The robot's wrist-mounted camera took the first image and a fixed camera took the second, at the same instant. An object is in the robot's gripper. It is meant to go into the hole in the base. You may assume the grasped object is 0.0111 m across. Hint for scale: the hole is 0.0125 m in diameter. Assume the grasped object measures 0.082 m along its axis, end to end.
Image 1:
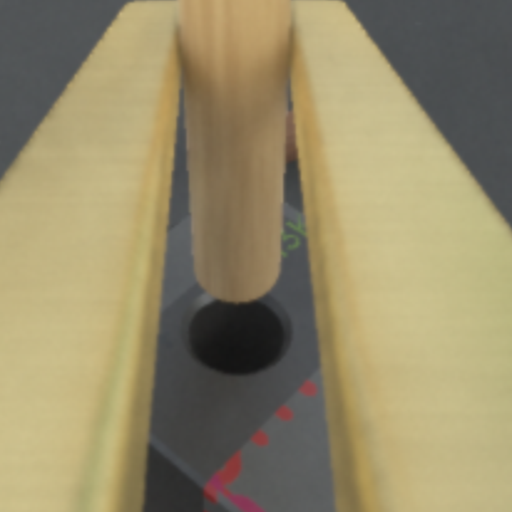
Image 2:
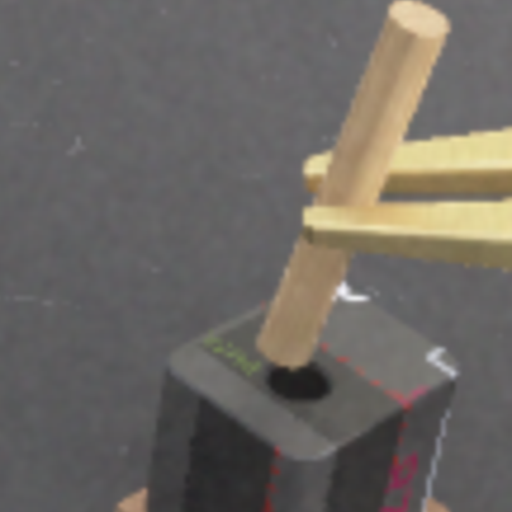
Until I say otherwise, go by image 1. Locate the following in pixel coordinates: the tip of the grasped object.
(236, 264)
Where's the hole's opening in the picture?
(236, 328)
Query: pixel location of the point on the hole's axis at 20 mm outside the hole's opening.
(241, 218)
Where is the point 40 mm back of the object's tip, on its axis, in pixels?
(235, 44)
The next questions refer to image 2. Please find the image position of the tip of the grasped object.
(284, 348)
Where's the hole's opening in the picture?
(299, 379)
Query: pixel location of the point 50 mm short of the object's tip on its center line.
(362, 156)
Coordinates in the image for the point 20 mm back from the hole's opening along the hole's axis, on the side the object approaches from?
(314, 302)
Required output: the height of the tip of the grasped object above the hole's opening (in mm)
7.5 mm
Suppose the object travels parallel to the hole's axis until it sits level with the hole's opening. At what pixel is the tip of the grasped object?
(278, 377)
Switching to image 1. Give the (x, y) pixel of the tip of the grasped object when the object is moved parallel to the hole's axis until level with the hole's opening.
(235, 303)
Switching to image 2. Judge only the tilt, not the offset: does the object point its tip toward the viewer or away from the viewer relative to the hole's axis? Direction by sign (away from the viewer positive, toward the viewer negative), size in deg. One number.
1
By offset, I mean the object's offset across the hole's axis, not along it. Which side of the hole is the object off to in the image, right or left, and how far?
Left, 4.1 mm
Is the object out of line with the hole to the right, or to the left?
left
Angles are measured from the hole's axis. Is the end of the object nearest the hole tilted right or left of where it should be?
left
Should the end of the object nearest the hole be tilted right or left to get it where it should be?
right
